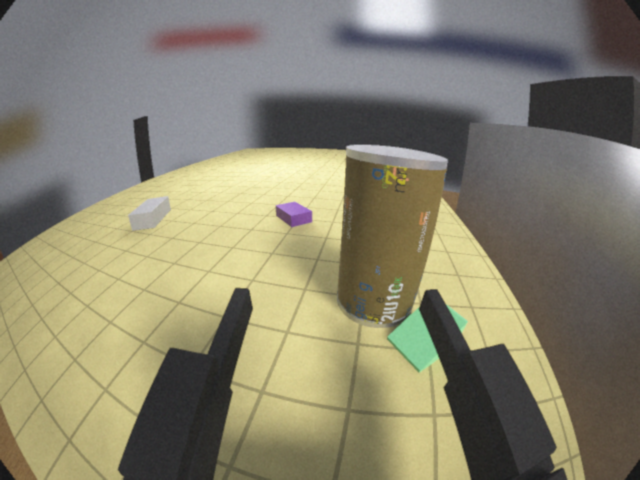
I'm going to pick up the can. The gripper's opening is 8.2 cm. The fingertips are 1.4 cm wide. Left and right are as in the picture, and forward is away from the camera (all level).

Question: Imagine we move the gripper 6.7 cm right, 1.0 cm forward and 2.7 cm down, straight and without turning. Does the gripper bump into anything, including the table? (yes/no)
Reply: no
